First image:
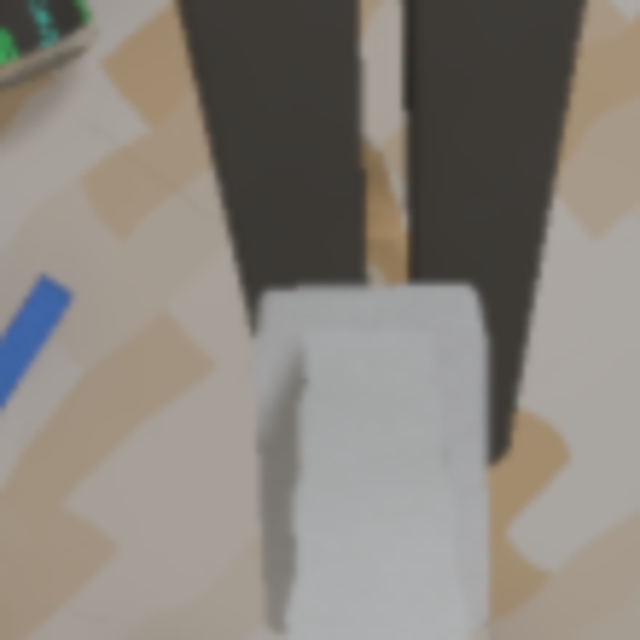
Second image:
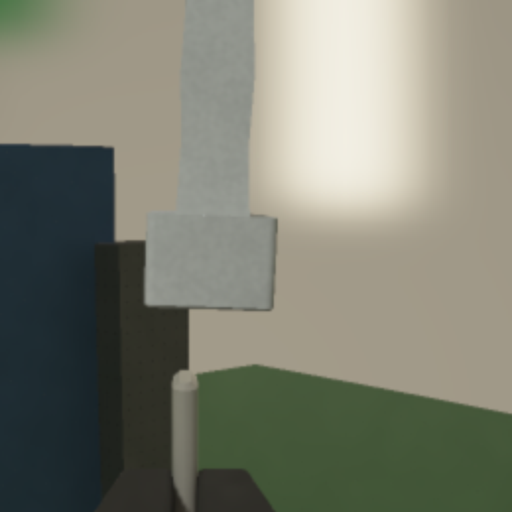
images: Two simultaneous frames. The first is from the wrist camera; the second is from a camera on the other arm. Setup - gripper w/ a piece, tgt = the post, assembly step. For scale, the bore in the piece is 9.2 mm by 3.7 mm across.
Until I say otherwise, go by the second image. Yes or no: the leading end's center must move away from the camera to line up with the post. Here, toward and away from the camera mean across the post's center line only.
yes
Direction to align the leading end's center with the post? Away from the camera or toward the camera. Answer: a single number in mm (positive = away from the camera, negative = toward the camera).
+9.7
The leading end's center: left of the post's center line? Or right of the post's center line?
right
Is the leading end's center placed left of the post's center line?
no
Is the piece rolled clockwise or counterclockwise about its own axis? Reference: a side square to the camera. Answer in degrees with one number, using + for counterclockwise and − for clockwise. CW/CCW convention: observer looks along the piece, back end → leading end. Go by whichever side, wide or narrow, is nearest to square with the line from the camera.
+2
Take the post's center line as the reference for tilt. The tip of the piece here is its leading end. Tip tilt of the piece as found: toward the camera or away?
As found, the tip is tilted 2° toward the camera.
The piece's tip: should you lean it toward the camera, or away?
away
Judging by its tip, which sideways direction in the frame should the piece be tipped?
Right
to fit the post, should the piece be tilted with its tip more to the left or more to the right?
right
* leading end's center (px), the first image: (371, 432)
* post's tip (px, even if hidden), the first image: (405, 524)
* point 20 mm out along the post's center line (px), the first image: (423, 626)
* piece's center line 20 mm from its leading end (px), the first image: (374, 541)
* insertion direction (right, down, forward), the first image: [-0.08, -0.35, 0.93]
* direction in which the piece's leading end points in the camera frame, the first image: [-0.05, -0.38, 0.93]
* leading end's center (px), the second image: (206, 299)
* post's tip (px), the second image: (185, 376)
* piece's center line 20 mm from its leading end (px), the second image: (213, 122)
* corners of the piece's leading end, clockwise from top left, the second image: (150, 288), (258, 292), (274, 312), (143, 307)
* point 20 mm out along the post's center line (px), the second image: (185, 218)
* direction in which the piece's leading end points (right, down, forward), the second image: [-0.03, 0.96, 0.27]
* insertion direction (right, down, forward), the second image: [0.00, 0.96, 0.29]
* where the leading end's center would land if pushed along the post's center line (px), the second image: (206, 395)
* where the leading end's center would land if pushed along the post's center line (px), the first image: (364, 386)
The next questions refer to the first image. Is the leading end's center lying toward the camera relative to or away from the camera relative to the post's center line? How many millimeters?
toward, 10.0 mm
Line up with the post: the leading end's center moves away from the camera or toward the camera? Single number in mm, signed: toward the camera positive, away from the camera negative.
-10.0
